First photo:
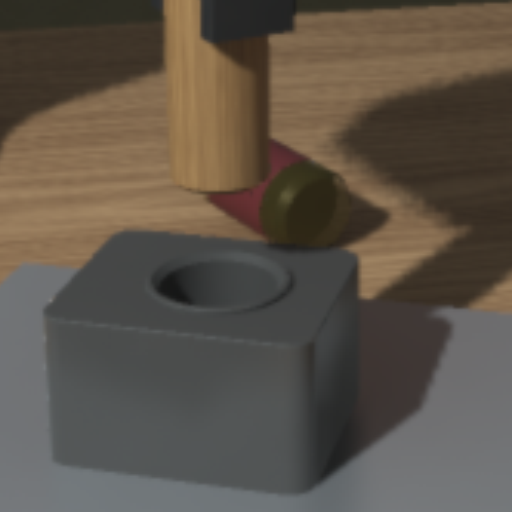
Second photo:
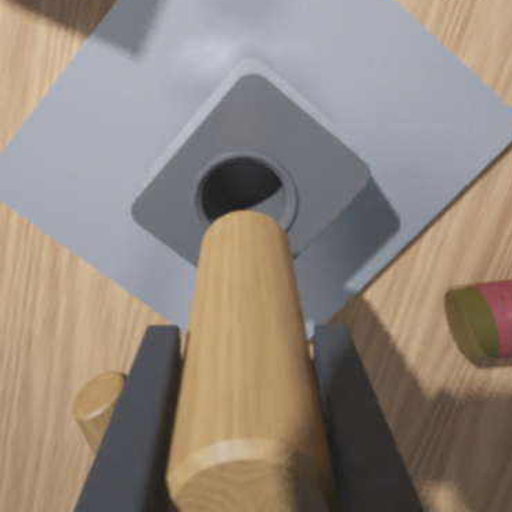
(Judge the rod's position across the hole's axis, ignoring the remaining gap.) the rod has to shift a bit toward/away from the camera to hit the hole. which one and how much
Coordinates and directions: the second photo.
toward, 1.0 mm
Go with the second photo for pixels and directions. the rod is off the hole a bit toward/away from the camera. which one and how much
away, 1.0 mm
